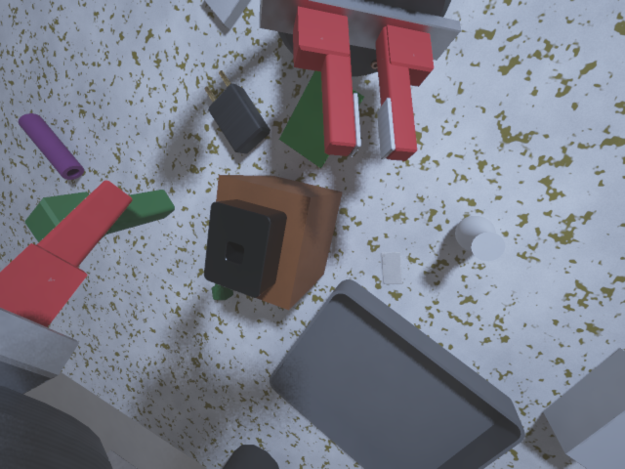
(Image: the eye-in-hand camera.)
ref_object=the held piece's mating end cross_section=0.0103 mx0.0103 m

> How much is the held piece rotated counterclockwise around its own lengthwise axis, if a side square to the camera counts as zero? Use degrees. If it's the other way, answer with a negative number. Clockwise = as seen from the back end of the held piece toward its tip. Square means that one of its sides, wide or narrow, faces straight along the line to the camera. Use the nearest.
19

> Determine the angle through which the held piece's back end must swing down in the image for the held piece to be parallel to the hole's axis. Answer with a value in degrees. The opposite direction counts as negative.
-5

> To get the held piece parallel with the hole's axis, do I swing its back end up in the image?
Yes

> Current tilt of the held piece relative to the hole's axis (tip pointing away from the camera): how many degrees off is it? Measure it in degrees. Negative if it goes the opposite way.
-3

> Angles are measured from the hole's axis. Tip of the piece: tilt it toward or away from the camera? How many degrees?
Away, 3°

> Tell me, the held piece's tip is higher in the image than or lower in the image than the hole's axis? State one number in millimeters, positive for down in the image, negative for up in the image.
-32.1

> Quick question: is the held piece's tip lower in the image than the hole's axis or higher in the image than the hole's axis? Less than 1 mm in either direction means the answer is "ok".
Higher
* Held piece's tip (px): (164, 203)
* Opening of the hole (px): (234, 253)
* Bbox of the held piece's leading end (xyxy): [152, 189, 175, 217]
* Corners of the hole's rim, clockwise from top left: (226, 241), (244, 246), (241, 265), (224, 259)
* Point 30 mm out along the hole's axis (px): (199, 267)
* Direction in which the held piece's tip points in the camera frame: [0.35, -0.30, 0.89]
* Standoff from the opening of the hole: 43.5 mm
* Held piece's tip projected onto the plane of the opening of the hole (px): (225, 197)
